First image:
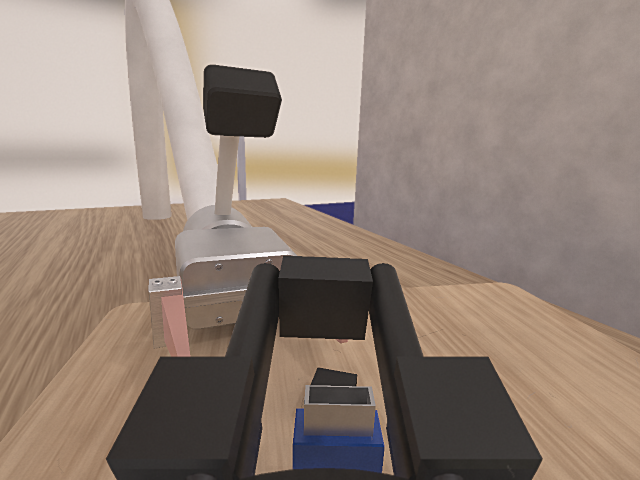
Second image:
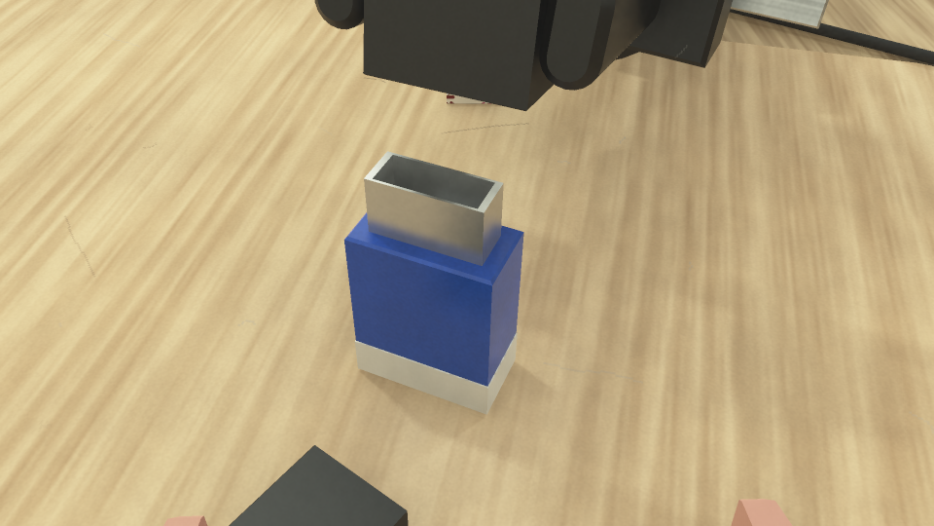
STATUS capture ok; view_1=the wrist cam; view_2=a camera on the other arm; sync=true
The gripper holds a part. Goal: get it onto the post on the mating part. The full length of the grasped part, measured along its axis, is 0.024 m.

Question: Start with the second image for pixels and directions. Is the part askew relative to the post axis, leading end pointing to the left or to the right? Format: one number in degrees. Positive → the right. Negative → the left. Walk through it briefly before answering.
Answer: Leading end at [459, 80]
10 mm back along its center line: [463, 20]
If it were straight, that would be at [459, 24]
The difference has a component of 4.5 px to the right
At about 6.37 px/mm, that's 4.5 / 6.37 = 0.7 mm
Its top leans asin(0.7 / 10) = 4° that way, so its leading end points to the left
Answer: -4

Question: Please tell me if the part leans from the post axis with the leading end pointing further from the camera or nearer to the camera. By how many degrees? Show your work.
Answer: If it were straight, the part would be seen about 59° from end-on
It's seen about 70° from end-on
Its top leans 70 - 59 = 11° further from the camera, so its leading end points nearer to the camera
Answer: 11° nearer

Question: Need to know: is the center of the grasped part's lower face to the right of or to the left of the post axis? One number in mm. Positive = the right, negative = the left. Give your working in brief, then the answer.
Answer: Leading end at [459, 80], post at [433, 180]
Gap along the axis ≈ 25.6 mm
Pushed straight on, it lands at [458, 202]
Its miss has a component of 24.5 px to the right
Scale that way ≈ 5.33 px/mm
Offset = 24.5 / 5.33 = 4.6 mm
Answer: +4.6

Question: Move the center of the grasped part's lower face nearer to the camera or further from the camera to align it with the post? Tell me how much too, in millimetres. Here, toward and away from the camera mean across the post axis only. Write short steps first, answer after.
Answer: The second image: leading end at [459, 80], post at [433, 180]
The first image: leading end at [322, 325], post at [339, 395]
Let g be the gap along the axis, d the offset away from the second image's camera, and s the offset to the right in the second image
s ≈ 4.6 mm
In the second image it looks 16.2 mm out along the axis: 0.79 g + 0.61 d - 0.01 s = 16.2
In the first image it looks 21.7 mm out along the axis: 0.76 g - 0.56 d - 0.32 s = 21.7
Solving: g = 25.6 mm, d = -6.6 mm
Answer: 6.6 mm further

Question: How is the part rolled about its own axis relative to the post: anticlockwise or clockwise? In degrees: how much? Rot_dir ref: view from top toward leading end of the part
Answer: 0°
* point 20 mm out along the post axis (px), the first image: [341, 346]
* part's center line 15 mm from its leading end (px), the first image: [324, 290]
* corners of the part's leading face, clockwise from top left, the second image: [363, 75], [399, 53], [553, 86], [526, 112]
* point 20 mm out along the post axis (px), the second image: [431, 89]
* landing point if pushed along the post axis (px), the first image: [320, 387]

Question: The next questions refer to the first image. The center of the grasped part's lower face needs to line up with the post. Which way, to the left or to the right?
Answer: right
